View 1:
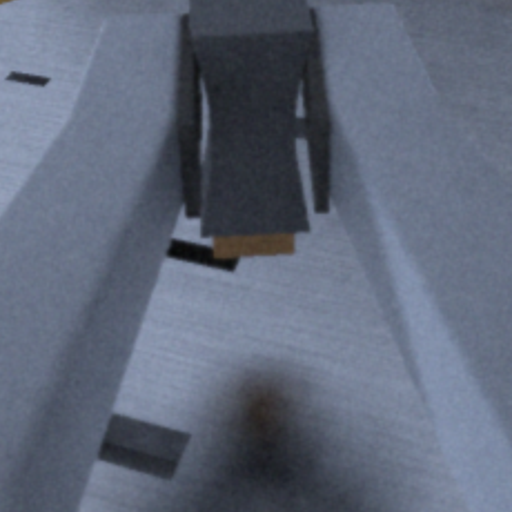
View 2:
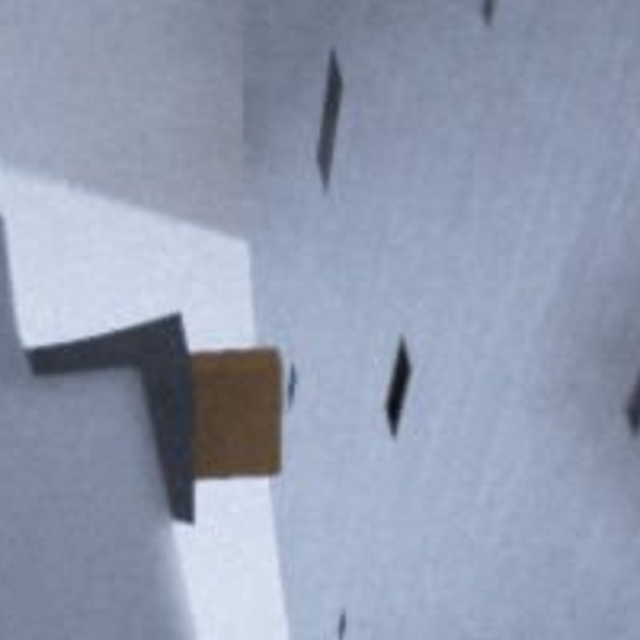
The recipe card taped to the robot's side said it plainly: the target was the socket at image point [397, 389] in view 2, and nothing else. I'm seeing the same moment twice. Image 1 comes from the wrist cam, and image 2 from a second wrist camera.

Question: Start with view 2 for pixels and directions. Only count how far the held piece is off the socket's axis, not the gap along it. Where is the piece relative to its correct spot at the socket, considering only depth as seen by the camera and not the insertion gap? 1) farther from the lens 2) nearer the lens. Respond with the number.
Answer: 2
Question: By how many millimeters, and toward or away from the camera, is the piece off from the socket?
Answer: 11.7 mm toward the camera.
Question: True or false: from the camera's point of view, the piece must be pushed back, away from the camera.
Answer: True
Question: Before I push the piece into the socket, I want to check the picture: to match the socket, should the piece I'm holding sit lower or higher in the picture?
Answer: higher
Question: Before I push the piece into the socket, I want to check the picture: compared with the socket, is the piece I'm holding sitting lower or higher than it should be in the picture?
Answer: lower
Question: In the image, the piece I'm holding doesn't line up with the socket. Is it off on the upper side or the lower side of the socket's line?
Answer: lower
